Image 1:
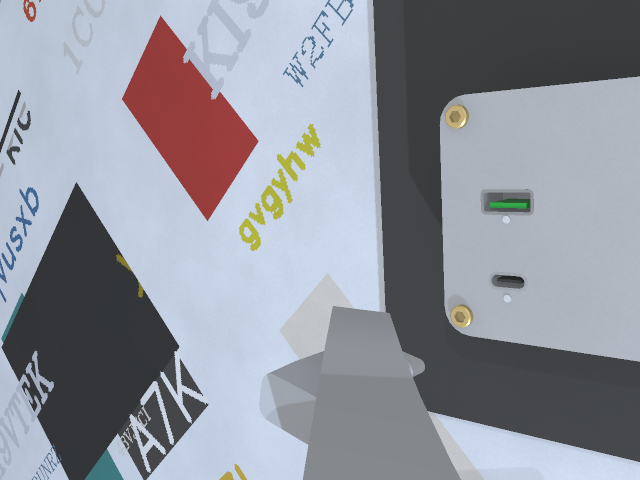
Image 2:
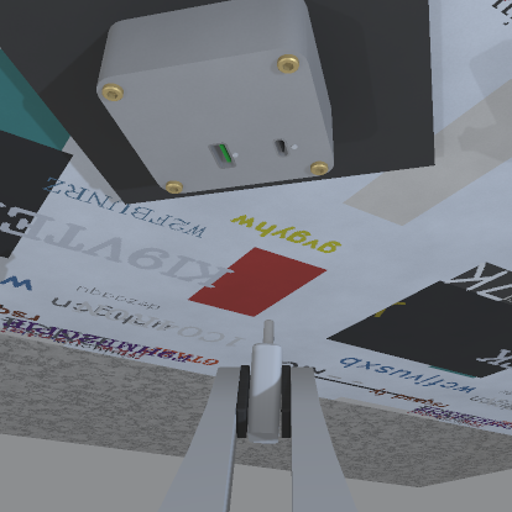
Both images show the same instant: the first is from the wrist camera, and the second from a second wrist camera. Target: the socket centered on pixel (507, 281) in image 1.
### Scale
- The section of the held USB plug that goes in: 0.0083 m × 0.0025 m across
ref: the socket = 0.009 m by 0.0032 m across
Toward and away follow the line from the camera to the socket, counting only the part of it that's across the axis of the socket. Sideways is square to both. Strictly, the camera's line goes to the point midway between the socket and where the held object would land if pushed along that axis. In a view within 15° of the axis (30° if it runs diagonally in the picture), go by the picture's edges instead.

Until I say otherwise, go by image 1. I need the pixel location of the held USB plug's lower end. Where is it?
[404, 358]
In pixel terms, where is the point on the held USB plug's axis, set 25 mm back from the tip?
[307, 401]
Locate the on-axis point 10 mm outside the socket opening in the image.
[490, 289]
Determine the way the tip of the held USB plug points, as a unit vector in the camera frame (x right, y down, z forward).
[0.64, -0.10, 0.76]
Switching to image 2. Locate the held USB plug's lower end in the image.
[269, 325]
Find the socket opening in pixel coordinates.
[281, 148]
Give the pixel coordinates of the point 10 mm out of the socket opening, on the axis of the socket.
[281, 172]
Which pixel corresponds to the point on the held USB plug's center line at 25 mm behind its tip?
[263, 422]
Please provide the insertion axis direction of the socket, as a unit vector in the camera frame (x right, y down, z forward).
[0.00, -0.84, 0.54]
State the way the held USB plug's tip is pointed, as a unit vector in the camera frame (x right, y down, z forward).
[0.04, -0.85, 0.53]
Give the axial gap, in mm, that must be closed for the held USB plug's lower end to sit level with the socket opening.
67.3 mm
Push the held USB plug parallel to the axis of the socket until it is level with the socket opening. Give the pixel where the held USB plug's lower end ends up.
[272, 127]
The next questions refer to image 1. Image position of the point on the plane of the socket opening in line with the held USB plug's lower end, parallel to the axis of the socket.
[550, 283]
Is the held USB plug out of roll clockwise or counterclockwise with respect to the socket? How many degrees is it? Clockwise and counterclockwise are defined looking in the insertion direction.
clockwise, 12°
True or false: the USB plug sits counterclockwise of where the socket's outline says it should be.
False.
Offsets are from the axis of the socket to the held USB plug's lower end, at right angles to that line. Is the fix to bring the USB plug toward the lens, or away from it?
Away from the lens, 9.9 mm.
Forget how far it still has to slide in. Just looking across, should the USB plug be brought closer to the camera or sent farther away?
farther away
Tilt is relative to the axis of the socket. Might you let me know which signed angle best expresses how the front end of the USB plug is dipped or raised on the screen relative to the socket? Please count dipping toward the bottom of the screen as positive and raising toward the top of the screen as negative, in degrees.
+2°
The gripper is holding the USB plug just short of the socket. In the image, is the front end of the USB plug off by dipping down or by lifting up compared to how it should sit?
down
